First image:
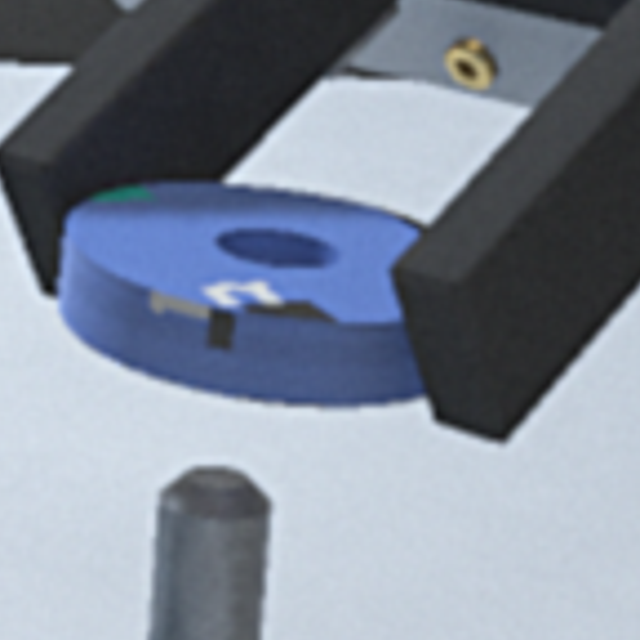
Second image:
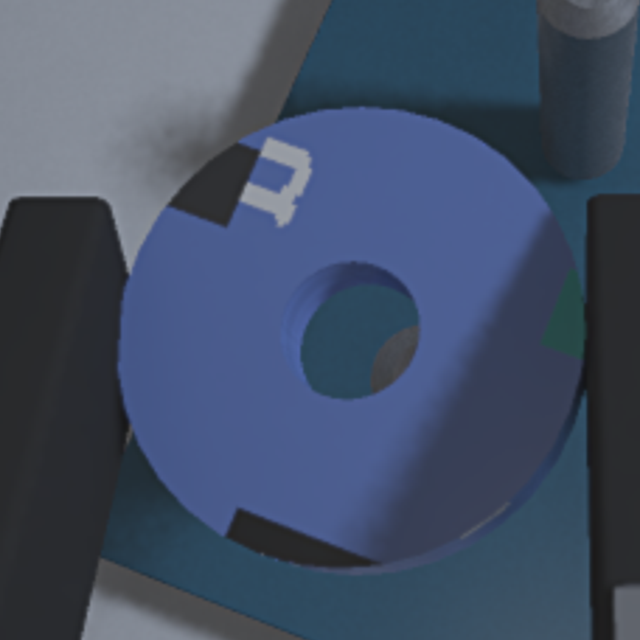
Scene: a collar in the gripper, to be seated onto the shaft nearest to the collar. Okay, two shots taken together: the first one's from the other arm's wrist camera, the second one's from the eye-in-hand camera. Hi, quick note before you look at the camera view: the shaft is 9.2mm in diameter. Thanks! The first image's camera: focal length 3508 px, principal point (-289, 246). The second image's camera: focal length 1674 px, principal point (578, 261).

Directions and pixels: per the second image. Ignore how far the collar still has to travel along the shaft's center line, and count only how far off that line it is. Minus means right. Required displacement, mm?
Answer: -3.3 mm
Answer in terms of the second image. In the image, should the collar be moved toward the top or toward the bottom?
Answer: Top
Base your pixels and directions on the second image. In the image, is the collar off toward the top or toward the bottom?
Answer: Bottom
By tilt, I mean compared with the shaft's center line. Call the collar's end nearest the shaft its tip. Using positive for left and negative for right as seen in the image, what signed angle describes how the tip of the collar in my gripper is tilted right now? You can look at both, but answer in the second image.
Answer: -3°
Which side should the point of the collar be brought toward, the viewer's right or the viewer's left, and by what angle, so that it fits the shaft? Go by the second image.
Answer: The viewer's left, 3°
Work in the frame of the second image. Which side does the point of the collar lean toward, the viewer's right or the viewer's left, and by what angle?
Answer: The viewer's right, 3°
